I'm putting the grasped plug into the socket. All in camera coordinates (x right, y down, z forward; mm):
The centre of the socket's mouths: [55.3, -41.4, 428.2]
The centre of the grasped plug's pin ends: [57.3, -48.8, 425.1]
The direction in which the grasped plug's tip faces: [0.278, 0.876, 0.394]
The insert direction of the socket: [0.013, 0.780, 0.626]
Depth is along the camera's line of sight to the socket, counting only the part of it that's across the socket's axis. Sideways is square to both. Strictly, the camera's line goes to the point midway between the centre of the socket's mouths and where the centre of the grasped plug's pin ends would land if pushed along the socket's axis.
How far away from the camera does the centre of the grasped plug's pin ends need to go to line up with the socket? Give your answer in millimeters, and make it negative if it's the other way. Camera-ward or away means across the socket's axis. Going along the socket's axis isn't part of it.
-2.5

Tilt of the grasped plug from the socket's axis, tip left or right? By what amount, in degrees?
17.3 degrees right

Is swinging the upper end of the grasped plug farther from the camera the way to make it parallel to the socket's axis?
no

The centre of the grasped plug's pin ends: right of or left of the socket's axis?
right
